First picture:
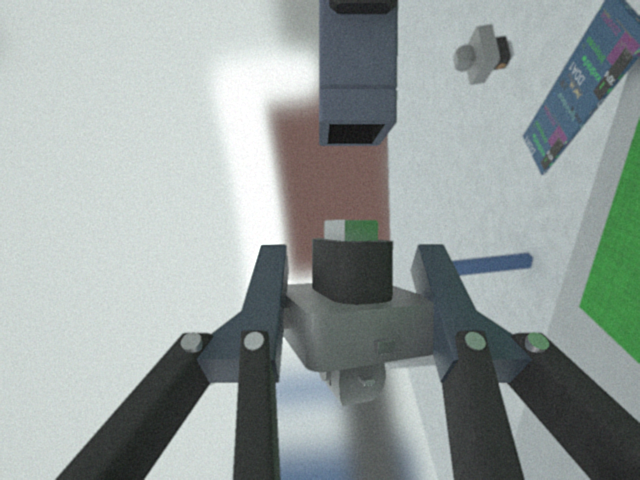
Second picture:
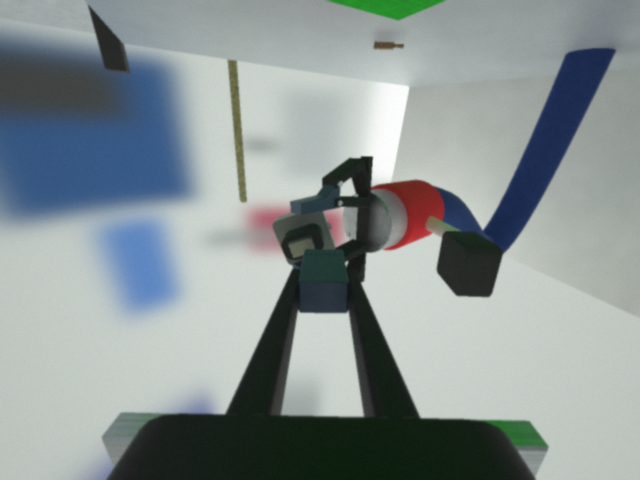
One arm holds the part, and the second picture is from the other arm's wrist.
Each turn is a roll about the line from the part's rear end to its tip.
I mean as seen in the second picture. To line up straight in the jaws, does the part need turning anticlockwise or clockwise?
Clockwise

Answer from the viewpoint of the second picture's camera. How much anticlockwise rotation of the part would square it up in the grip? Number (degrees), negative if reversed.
-19
